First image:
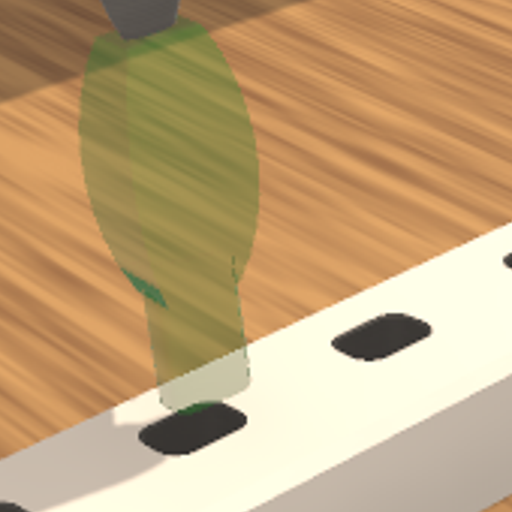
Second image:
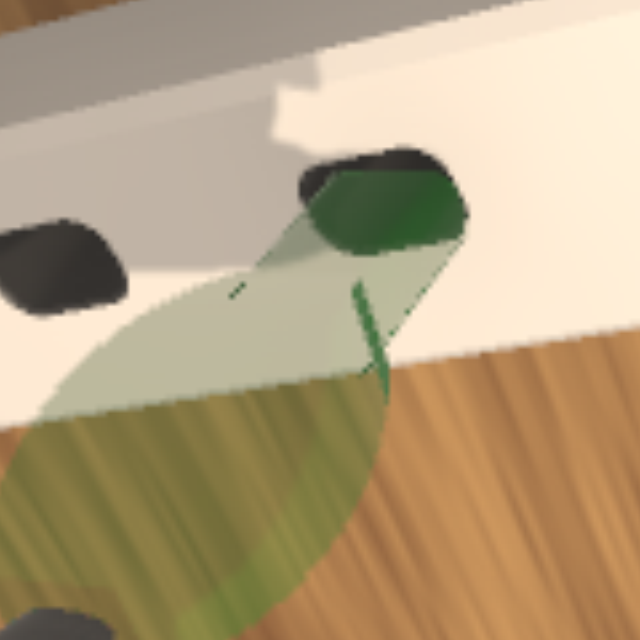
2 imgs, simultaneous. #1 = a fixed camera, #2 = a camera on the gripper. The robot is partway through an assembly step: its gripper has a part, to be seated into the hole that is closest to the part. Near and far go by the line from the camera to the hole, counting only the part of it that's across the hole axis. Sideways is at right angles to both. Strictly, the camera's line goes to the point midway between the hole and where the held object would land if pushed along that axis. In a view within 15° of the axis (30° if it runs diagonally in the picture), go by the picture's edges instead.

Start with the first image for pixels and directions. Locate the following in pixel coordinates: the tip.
(206, 393)

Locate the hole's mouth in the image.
(193, 428)

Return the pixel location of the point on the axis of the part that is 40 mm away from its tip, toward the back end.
(156, 81)

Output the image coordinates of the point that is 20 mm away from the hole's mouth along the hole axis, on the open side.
(186, 275)

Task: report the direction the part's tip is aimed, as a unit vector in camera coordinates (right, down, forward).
[0.13, 0.91, 0.40]

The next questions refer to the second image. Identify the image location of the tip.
(399, 205)

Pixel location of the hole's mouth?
(382, 203)

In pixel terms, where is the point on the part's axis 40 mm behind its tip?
(120, 560)

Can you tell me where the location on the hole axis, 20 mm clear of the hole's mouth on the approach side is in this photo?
(283, 376)

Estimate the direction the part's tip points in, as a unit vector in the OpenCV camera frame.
[0.38, -0.63, 0.67]

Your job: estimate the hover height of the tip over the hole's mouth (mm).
2.8 mm

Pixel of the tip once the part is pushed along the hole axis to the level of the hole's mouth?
(412, 182)

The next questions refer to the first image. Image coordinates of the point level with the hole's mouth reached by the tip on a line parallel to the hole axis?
(206, 414)

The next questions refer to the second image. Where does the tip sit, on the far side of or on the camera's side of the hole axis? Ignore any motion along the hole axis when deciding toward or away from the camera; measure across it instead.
camera's side

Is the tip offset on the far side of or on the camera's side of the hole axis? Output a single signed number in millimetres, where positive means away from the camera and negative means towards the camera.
-3.3

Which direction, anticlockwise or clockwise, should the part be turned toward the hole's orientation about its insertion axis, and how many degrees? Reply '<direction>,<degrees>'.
anticlockwise,9

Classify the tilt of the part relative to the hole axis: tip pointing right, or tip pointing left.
right
